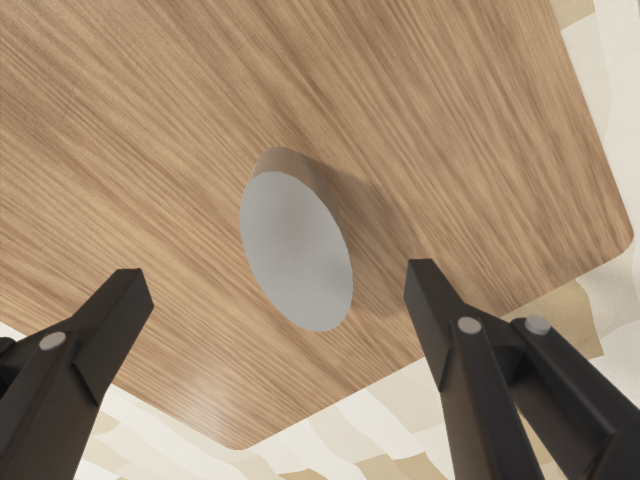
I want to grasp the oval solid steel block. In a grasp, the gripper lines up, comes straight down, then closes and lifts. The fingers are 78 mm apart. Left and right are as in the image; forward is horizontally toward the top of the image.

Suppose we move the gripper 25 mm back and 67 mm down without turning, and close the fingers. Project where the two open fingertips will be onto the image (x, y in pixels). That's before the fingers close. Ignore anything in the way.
(212, 243) and (366, 238)

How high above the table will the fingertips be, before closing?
18 mm

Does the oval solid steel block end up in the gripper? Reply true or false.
true

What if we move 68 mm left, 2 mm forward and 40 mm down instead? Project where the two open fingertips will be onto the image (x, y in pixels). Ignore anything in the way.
(10, 223) and (210, 217)

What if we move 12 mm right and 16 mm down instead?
(201, 259) and (428, 251)

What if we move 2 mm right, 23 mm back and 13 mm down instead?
(183, 317) and (394, 309)
